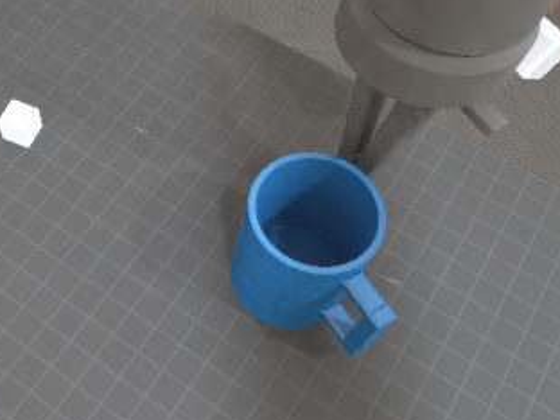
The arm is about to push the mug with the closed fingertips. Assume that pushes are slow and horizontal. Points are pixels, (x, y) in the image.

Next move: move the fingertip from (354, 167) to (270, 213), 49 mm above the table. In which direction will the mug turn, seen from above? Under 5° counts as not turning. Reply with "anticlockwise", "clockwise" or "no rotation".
anticlockwise
